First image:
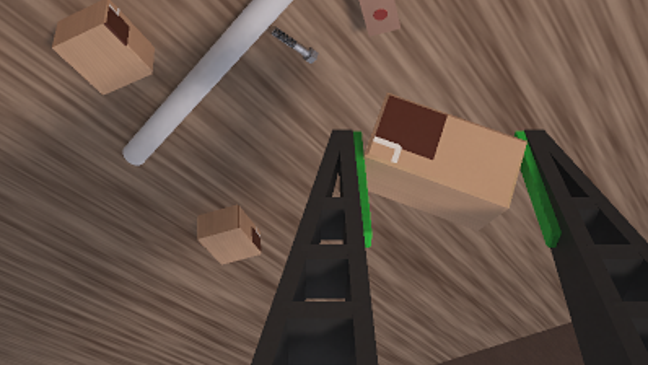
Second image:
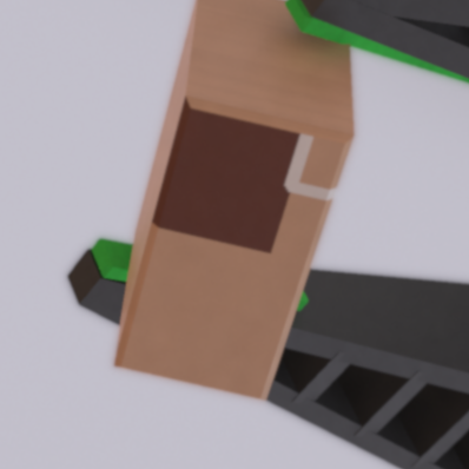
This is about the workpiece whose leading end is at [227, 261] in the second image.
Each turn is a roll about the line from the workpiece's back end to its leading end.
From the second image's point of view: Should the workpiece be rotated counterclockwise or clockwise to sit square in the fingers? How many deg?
20.5 degrees clockwise
